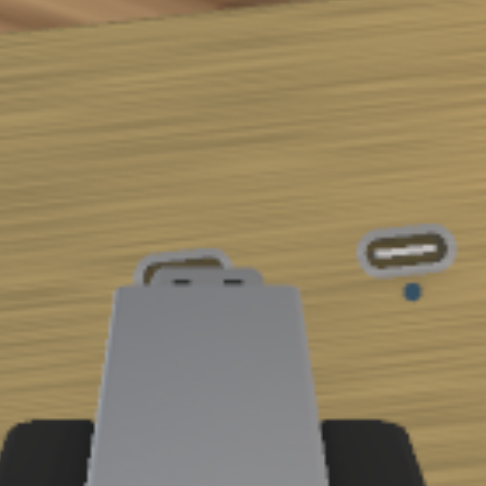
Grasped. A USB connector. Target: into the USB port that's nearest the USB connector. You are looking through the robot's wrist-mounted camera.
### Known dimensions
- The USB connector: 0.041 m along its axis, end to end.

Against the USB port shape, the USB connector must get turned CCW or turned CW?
CCW

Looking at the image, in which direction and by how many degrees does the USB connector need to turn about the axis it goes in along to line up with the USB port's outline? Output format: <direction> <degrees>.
counterclockwise 6.1

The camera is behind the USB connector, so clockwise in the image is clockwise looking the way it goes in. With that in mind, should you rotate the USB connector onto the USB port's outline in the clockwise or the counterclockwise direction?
Rotate it in the counterclockwise direction.

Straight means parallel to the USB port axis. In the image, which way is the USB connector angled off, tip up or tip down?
Tip up

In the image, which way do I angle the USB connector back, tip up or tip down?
Tip down

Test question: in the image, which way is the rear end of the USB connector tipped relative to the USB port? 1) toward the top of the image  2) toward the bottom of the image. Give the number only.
2

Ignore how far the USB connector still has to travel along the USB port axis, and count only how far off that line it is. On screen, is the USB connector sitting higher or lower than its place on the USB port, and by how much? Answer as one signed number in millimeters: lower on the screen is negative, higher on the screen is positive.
-1.6 mm

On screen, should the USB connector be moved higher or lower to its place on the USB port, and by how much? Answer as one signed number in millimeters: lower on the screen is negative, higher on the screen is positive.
+1.6 mm

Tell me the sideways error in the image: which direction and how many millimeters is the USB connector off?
Right, 3.3 mm
